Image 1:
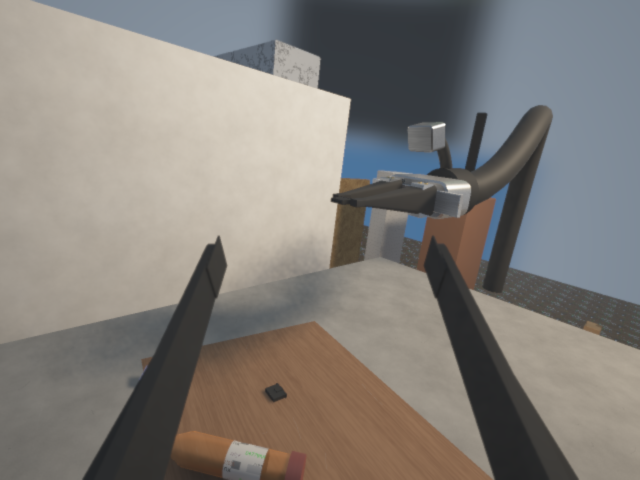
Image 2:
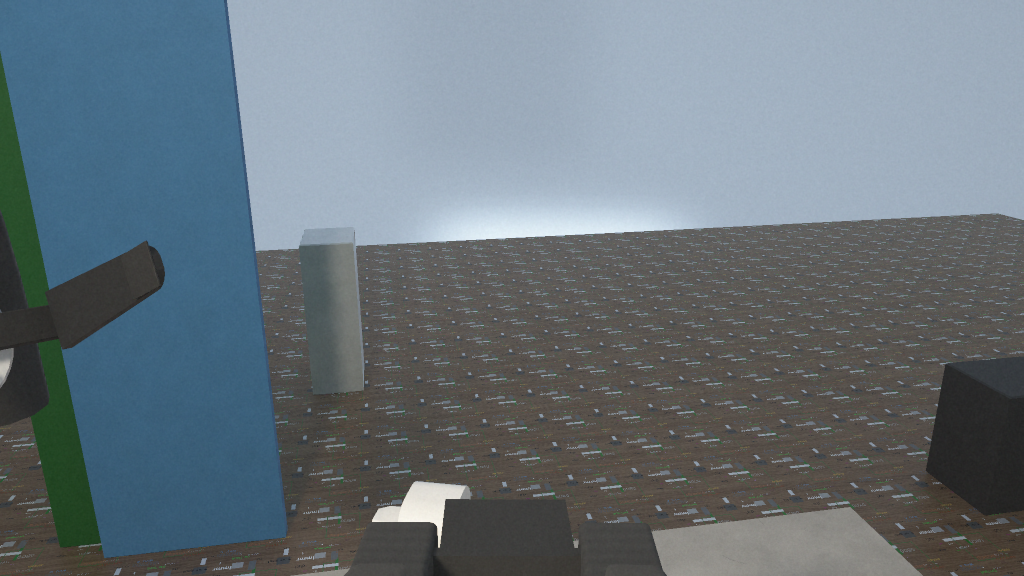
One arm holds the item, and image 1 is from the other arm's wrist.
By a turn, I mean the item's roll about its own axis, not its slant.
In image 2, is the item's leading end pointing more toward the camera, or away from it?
Away

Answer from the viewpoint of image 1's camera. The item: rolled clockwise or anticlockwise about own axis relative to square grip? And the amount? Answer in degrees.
Anticlockwise, 1.6°

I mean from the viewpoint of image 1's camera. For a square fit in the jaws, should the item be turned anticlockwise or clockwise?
Clockwise

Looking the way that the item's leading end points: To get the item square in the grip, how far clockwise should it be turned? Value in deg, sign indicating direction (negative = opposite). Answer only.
-1.6
